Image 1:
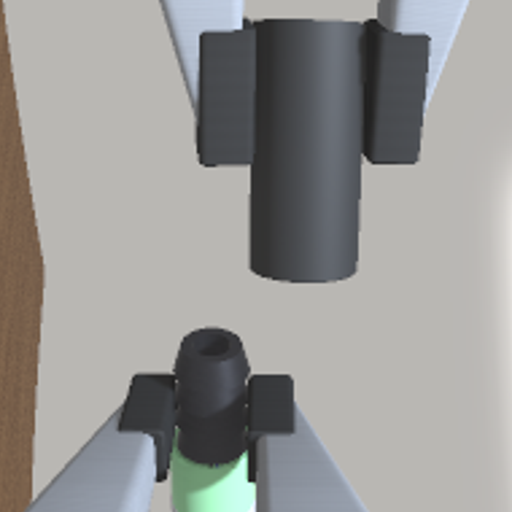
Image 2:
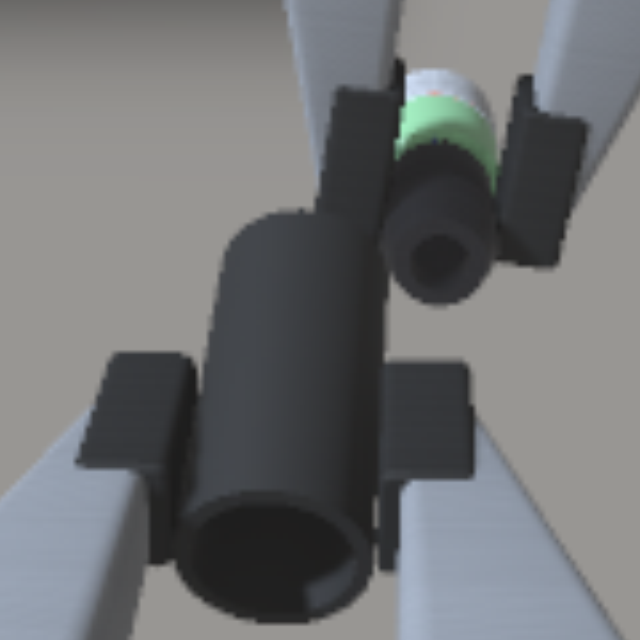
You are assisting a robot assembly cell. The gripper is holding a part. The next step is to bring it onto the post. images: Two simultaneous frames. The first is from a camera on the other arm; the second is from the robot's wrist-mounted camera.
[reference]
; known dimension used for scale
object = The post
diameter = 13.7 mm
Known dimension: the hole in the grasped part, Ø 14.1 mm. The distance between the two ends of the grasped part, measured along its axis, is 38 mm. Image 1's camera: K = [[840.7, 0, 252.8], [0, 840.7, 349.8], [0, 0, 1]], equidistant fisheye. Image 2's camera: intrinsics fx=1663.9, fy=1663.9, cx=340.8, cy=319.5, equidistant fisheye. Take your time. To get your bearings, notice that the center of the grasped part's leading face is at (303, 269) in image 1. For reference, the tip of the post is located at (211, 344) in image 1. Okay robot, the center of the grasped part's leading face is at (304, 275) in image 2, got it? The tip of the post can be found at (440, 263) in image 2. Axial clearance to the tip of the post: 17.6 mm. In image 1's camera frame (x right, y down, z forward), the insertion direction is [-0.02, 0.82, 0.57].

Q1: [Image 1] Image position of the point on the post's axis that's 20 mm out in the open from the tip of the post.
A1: (210, 241)

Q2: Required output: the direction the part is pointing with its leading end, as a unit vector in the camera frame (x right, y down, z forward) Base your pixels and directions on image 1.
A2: [-0.01, 0.94, 0.34]

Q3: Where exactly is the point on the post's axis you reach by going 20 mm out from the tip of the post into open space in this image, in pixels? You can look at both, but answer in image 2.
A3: (443, 341)

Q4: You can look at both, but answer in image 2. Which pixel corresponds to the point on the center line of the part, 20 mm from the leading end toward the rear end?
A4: (289, 411)

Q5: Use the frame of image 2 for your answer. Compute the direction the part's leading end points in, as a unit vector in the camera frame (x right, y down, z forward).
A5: [0.06, -0.64, 0.76]

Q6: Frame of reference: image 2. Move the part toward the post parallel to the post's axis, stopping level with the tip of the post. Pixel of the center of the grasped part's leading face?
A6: (313, 211)

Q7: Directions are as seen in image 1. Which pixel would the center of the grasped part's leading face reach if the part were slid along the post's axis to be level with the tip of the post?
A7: (297, 360)

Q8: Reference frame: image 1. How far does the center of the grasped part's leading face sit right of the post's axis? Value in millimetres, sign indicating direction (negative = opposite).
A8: +14.7

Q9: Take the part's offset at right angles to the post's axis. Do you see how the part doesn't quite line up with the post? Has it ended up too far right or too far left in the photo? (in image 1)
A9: It's ended up too far right.

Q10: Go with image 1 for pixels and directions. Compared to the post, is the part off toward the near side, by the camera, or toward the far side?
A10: Toward the near side, 4.0 mm.

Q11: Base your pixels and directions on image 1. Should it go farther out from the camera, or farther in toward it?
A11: Farther out from the camera, 4.0 mm.

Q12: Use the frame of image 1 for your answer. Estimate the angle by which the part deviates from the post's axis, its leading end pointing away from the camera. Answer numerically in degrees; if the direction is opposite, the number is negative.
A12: -15

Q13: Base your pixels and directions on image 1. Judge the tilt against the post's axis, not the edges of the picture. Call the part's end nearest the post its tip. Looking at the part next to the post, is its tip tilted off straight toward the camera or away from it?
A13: Its tip is tilted off toward the camera.
